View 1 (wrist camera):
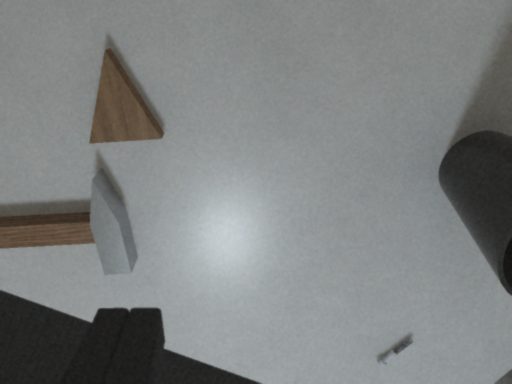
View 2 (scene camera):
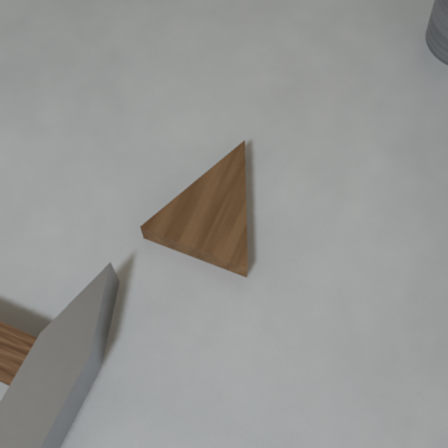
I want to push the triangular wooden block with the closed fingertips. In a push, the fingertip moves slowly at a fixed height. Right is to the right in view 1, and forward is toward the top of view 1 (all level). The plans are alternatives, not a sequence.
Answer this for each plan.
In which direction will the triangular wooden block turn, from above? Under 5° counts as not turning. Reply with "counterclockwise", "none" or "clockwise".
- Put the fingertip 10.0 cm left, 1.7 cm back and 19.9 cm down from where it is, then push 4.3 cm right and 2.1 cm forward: counterclockwise
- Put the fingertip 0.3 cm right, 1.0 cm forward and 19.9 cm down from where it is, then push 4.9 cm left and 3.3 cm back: clockwise
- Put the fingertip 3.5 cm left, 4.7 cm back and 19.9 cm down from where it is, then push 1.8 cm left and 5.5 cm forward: counterclockwise
